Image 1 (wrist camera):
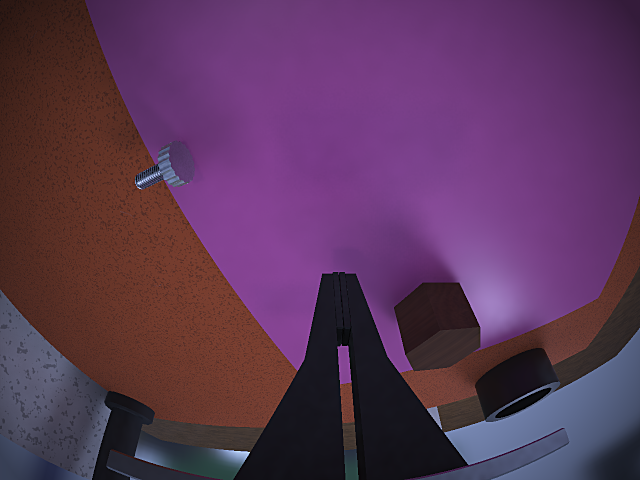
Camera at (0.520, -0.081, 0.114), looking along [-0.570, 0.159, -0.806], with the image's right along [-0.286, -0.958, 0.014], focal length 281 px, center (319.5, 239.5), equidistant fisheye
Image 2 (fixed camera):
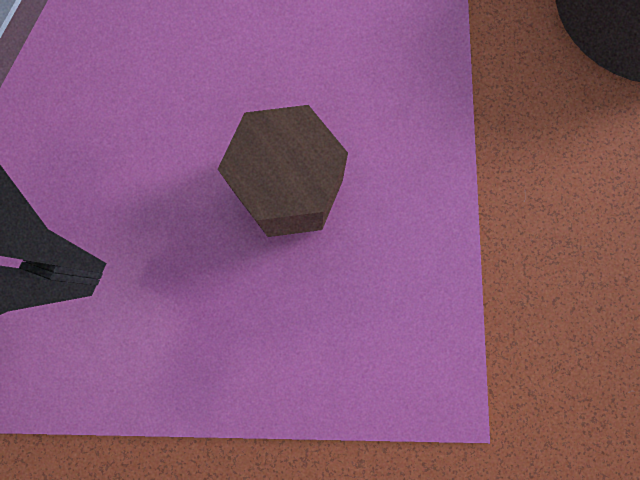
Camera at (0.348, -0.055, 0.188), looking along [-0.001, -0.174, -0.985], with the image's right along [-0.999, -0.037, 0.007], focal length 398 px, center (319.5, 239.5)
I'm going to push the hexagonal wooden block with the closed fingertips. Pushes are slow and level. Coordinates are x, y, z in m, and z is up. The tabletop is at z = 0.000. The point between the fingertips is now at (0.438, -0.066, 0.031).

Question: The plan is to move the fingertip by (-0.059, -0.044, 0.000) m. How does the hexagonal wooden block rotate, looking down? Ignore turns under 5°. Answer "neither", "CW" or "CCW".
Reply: CW

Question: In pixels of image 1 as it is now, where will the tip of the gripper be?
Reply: (438, 333)

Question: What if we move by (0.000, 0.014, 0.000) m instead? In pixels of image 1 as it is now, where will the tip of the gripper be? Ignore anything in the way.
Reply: (305, 288)

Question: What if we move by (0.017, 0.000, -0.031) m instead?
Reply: (324, 210)
